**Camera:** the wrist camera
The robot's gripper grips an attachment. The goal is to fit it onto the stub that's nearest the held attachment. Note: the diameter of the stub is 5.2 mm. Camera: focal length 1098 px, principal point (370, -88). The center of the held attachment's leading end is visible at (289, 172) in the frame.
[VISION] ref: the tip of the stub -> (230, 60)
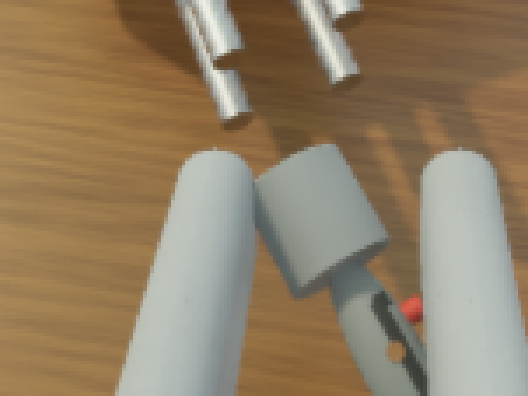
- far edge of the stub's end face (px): (233, 69)
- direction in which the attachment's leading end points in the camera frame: [-0.50, -0.77, 0.40]
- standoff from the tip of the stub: 18.4 mm
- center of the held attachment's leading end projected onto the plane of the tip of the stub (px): (243, 59)
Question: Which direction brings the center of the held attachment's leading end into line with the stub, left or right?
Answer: left
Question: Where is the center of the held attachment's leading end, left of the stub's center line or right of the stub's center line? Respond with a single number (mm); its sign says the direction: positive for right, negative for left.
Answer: +1.8
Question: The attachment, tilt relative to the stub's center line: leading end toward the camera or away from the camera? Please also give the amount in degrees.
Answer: toward, 10°
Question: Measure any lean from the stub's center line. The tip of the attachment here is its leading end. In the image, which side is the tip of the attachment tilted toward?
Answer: Left
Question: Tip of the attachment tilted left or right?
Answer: Left
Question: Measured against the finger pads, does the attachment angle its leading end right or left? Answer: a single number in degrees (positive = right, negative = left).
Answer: -30
